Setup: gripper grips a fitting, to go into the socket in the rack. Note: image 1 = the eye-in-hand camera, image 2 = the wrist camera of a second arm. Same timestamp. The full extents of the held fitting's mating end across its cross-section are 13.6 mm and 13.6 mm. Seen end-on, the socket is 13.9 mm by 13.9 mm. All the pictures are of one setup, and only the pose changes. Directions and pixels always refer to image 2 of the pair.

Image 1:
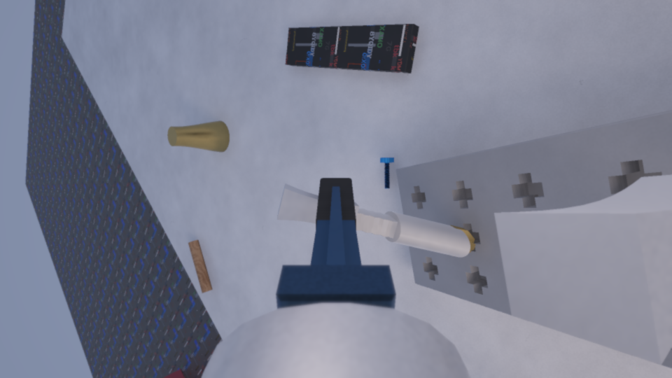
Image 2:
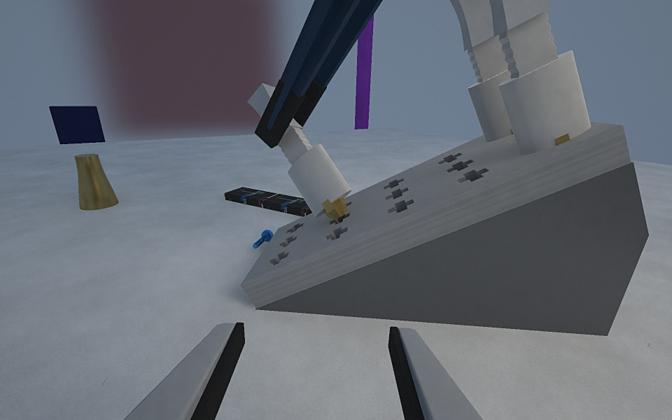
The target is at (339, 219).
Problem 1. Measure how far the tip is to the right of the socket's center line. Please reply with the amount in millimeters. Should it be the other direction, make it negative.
+2
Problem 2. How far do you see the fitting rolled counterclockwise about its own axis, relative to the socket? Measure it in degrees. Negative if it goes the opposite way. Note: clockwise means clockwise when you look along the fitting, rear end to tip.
-13
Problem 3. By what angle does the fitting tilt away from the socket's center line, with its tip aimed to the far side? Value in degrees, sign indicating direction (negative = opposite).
-25
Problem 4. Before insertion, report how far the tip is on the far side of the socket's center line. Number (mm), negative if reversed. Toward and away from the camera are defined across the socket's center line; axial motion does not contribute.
-4
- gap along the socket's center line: 2 mm

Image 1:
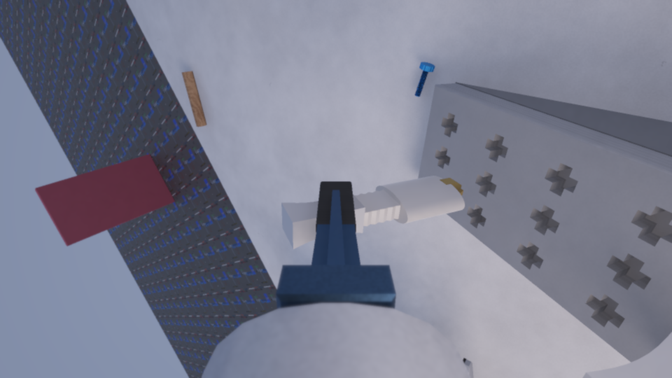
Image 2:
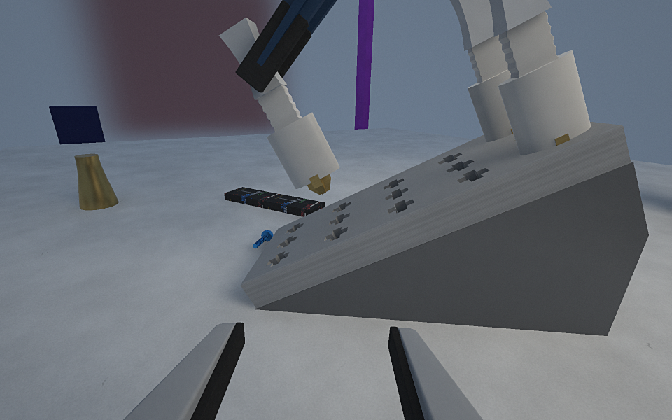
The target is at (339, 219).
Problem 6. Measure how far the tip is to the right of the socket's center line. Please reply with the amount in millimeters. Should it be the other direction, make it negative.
0
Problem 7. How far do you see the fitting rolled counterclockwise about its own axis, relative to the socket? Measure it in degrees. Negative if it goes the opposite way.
0
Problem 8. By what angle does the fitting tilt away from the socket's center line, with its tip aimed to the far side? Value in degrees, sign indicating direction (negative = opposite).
0
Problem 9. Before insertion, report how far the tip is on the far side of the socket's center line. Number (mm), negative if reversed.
0
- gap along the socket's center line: 19 mm

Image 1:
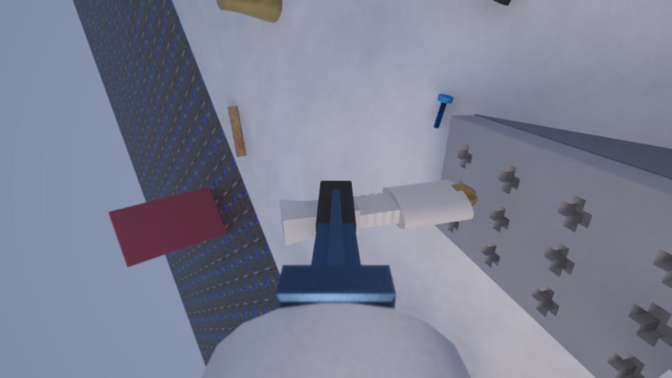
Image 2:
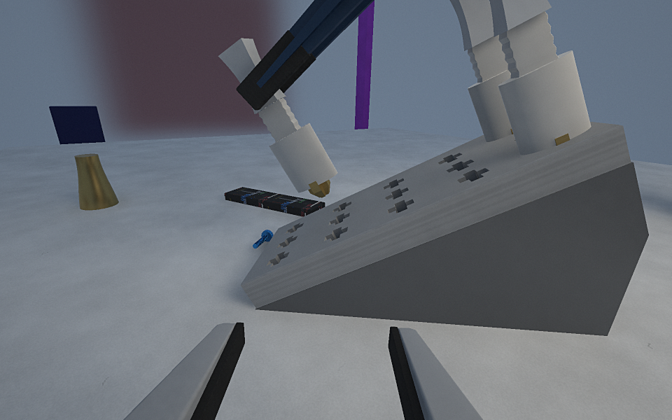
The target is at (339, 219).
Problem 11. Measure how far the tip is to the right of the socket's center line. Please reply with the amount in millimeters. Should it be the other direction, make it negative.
-1
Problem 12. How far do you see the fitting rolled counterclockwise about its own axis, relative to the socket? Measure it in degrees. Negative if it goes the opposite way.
-9
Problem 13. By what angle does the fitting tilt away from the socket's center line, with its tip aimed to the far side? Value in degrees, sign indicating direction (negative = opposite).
+3
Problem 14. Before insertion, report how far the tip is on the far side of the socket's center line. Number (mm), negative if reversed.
+12
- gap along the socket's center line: 15 mm

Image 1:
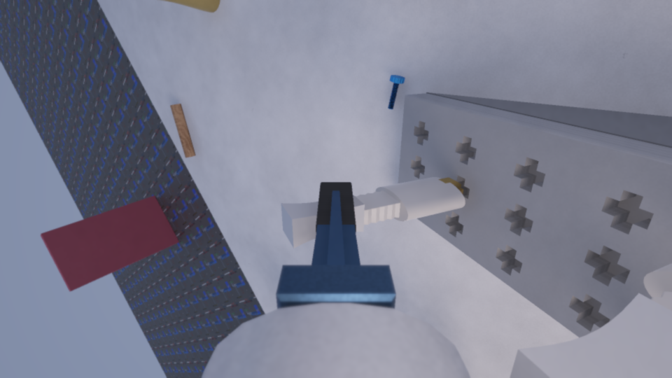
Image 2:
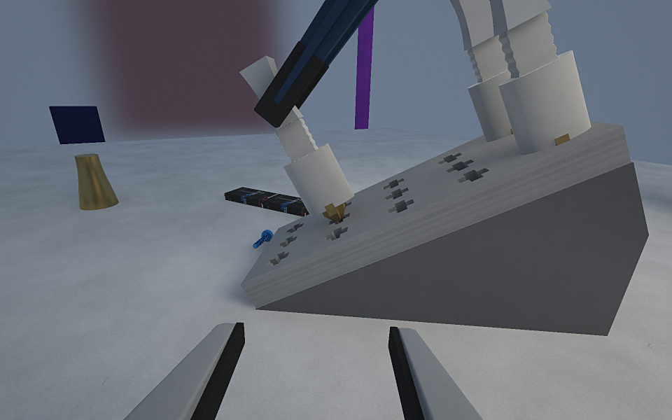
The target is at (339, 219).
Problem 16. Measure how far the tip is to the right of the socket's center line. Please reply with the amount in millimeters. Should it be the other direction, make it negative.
0
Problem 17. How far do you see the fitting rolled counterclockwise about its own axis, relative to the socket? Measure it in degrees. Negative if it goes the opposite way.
0
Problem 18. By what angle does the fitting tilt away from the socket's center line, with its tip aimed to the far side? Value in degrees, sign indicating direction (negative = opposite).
0
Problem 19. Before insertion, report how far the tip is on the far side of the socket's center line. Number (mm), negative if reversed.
0
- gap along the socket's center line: 0 mm

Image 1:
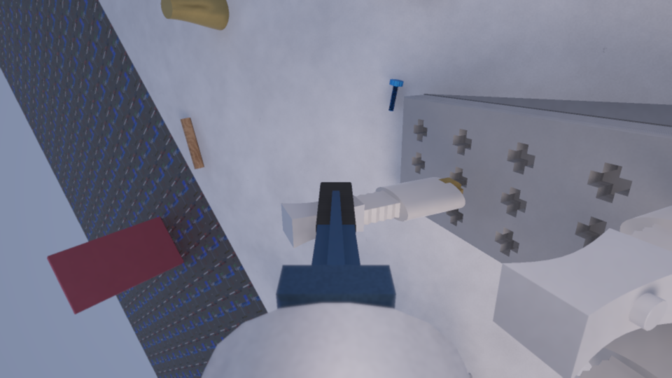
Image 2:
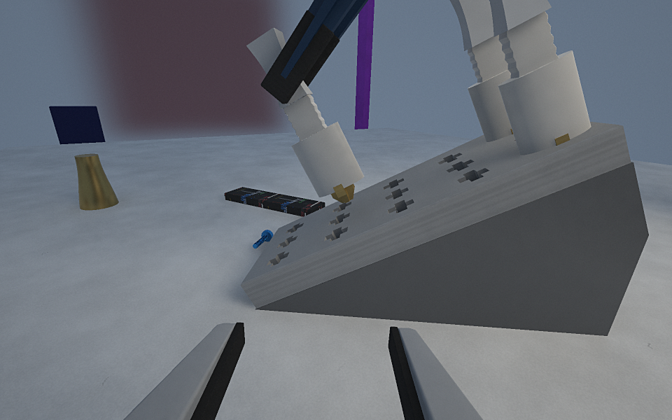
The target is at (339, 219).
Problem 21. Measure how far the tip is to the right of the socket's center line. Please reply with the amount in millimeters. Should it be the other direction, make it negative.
+10
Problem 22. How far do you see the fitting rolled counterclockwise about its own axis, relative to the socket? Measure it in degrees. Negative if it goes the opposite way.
-3
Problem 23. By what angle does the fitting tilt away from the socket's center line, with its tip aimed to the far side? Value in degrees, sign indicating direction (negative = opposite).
0
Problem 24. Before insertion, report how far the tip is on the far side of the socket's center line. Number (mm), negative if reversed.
-3
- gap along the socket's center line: 9 mm

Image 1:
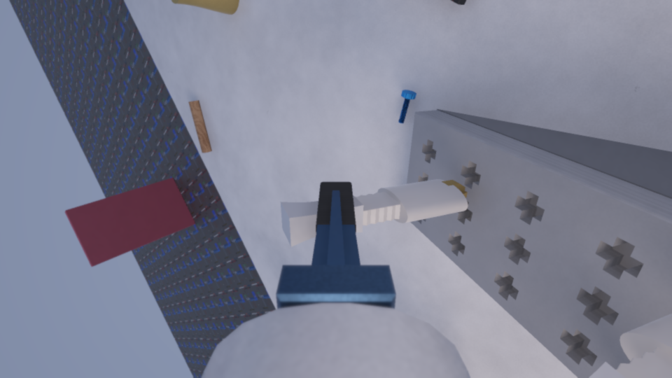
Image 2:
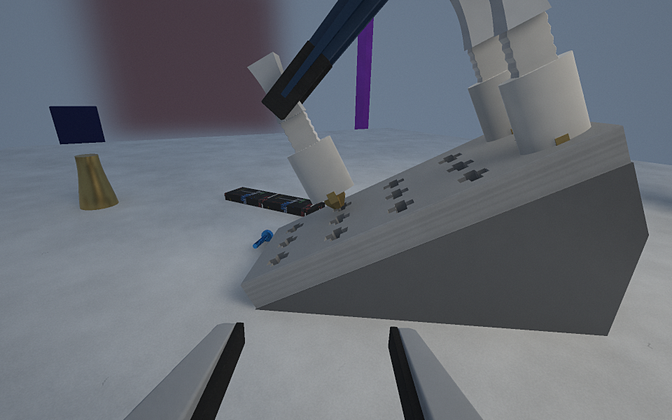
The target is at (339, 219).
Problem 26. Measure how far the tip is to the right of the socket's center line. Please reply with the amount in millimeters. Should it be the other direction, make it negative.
+4
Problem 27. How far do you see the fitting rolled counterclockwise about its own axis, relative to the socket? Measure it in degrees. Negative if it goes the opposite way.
+2
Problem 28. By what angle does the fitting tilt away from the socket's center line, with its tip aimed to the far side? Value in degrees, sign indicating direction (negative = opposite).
0
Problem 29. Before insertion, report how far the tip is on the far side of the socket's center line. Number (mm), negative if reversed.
+12
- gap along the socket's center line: 3 mm
